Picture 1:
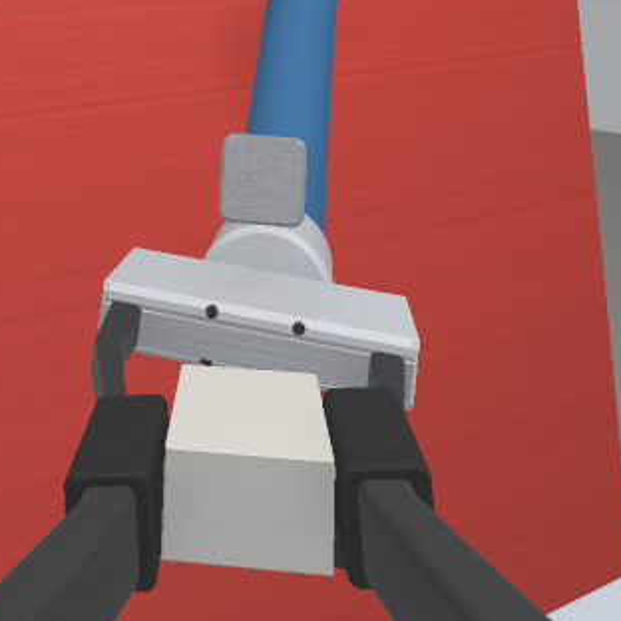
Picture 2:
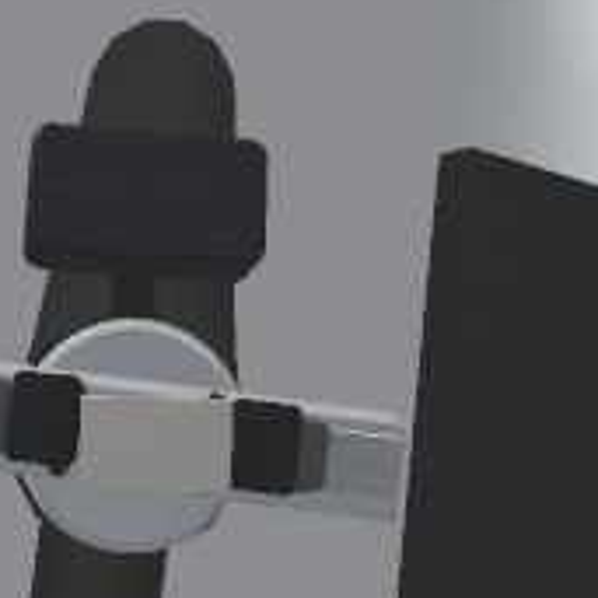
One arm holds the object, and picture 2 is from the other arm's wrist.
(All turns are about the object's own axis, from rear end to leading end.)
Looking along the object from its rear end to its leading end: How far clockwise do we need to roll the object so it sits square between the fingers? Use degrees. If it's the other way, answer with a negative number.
-6
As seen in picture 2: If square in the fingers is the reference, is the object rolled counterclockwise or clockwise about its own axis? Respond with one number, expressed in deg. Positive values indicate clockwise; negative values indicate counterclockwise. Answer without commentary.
-6
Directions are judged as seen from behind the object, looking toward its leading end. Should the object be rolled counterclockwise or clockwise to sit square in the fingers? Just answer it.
Counterclockwise
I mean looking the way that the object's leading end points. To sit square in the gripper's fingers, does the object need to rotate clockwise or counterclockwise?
Counterclockwise
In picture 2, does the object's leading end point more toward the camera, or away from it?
Toward
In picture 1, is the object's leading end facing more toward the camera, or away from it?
Away
